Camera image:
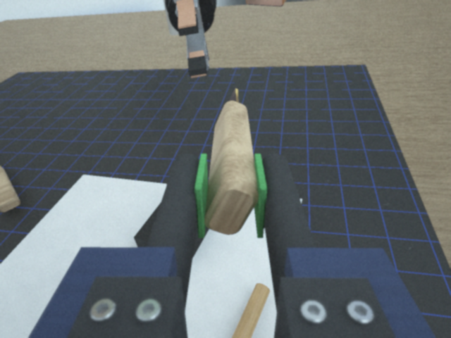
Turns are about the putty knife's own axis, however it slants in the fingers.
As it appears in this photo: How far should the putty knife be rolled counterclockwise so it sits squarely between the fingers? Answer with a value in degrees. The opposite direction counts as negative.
+24

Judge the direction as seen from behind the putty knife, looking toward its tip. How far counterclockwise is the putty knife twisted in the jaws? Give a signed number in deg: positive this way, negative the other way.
-24

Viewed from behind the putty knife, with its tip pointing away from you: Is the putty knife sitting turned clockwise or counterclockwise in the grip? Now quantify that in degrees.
Clockwise, 24°
